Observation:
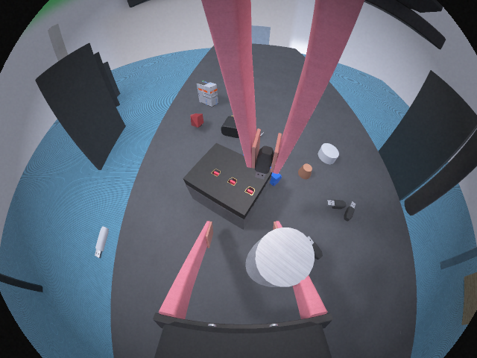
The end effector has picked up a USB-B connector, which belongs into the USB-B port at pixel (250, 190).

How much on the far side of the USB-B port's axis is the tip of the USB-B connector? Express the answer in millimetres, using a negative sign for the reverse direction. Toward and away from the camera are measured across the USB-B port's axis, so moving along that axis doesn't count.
-3.6
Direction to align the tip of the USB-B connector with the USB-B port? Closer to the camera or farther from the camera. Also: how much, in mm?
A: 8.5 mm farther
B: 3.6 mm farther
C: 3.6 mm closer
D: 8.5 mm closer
B
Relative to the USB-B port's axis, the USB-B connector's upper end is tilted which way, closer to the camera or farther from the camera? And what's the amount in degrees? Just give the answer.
1° closer
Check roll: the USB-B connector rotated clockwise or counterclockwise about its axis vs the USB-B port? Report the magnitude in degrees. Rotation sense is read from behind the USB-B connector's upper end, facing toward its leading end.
Hard to tell from this view: somewhere between 1° counterclockwise and 38° counterclockwise. A closer look or another angle would help.
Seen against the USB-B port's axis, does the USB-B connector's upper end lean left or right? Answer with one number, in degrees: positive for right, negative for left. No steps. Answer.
3
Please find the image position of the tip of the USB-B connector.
x=260, y=175
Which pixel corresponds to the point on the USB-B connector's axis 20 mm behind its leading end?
x=264, y=161
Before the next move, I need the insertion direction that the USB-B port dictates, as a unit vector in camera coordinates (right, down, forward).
[-0.03, 0.52, 0.85]
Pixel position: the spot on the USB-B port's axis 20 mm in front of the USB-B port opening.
x=251, y=180
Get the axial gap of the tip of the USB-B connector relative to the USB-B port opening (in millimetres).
37.3
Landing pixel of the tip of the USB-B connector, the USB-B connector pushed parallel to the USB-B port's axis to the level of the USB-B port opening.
x=256, y=194
